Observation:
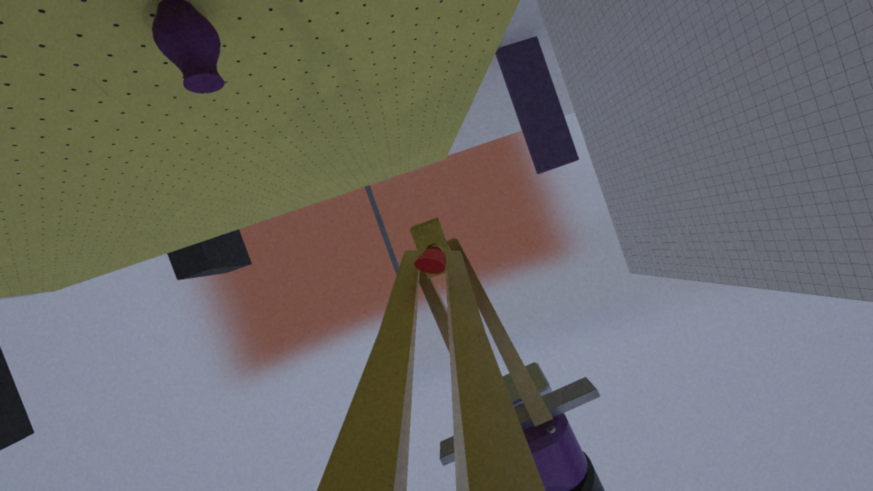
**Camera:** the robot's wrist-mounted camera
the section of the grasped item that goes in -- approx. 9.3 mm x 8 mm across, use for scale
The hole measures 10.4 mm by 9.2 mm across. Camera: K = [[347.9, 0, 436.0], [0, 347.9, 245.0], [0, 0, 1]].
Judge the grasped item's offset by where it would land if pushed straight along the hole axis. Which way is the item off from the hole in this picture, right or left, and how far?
Right, 1.0 mm
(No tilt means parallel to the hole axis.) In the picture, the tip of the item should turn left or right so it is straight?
left
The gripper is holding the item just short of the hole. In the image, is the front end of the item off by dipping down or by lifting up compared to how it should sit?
down
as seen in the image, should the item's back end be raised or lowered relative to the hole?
it should be lowered.
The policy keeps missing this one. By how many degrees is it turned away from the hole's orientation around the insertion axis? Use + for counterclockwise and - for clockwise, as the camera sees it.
-30°
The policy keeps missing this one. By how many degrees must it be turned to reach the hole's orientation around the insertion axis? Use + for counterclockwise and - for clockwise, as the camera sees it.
30°
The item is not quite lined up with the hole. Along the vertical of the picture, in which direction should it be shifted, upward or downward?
Downward
